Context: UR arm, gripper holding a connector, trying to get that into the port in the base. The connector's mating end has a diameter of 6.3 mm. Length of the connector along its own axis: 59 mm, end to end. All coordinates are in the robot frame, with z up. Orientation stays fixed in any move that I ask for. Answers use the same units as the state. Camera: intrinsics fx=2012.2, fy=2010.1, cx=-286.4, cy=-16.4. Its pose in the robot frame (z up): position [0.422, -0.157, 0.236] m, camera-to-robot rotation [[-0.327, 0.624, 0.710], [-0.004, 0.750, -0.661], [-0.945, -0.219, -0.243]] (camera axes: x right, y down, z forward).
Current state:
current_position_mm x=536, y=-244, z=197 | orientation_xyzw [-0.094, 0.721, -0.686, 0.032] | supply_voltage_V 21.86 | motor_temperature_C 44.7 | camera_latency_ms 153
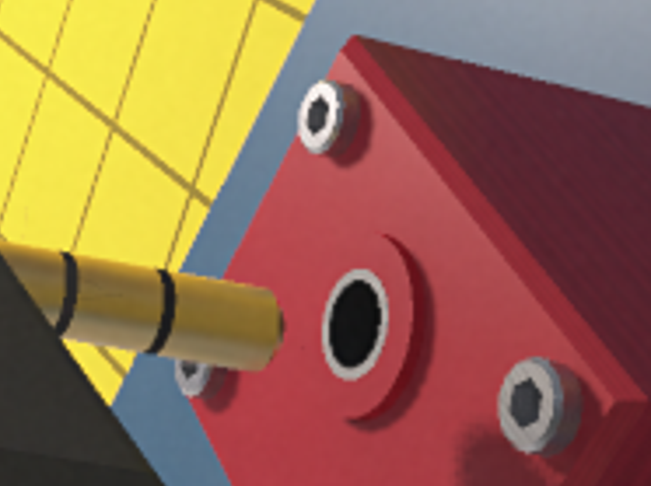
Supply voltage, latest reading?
21.86 V
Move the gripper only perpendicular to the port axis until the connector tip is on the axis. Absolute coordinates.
x=537, y=-247, z=197
